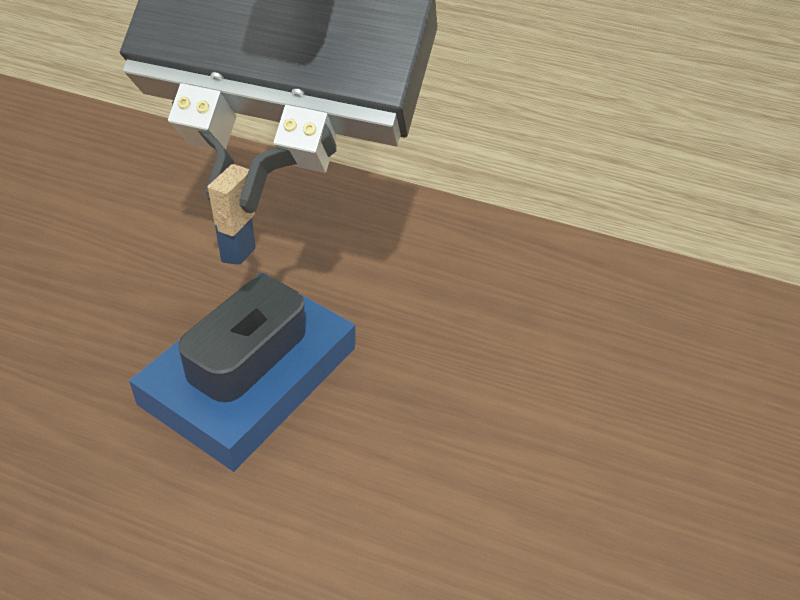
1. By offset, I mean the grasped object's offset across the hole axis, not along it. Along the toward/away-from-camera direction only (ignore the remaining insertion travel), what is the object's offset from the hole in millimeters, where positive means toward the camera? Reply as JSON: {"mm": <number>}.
{"mm": -13.9}

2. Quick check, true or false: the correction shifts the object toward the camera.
True

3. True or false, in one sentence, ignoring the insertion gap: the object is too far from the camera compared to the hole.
True, it is too far from the camera.

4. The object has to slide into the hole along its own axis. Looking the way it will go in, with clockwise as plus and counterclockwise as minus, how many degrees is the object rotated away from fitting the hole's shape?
-9°

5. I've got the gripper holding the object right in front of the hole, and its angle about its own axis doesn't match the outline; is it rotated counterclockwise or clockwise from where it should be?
It's rotated 9° counterclockwise from where it should be.

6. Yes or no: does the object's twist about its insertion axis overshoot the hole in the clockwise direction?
No
